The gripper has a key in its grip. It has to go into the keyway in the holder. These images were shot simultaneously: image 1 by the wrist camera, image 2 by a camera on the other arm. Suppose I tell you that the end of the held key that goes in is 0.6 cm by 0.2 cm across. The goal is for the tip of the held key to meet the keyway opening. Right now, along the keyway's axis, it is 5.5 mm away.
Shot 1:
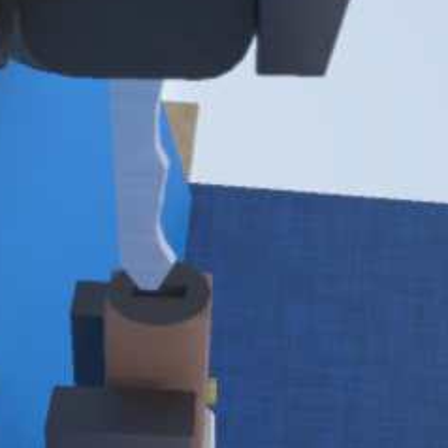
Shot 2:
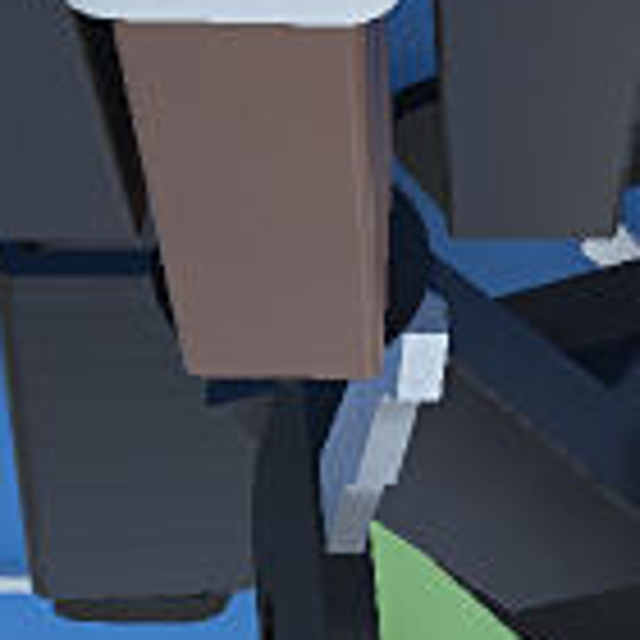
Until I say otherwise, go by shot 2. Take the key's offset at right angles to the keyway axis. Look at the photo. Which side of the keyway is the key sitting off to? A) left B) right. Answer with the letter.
B
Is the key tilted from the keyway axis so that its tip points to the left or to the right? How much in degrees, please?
right, 12°
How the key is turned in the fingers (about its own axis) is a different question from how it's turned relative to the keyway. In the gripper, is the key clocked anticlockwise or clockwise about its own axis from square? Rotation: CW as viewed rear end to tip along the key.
clockwise
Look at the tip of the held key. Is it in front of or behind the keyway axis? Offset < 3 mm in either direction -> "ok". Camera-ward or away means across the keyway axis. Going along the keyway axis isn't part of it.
ok
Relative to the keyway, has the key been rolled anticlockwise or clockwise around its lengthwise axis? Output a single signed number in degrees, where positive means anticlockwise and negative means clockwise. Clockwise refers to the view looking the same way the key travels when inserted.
-8
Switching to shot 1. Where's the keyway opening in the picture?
(159, 291)
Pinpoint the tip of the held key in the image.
(150, 285)
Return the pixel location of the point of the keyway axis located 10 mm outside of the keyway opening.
(160, 221)
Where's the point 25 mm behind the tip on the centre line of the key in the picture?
(139, 59)
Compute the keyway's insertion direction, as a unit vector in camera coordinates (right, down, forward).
[-0.05, 0.86, 0.51]
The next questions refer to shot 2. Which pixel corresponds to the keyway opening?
(292, 260)
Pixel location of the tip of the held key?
(424, 316)
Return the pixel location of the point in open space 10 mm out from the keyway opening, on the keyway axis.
(305, 378)
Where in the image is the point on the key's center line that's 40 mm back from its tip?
(297, 613)
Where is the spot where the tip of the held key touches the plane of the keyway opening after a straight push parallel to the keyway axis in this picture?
(423, 249)
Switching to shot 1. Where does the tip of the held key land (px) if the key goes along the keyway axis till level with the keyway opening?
(150, 323)
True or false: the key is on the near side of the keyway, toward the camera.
True
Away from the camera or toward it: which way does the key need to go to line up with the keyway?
away
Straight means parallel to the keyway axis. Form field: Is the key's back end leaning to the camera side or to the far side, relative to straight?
The back end leans 12° to the far side.
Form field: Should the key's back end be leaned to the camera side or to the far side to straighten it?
The back end should be leaned 12° to the camera side.
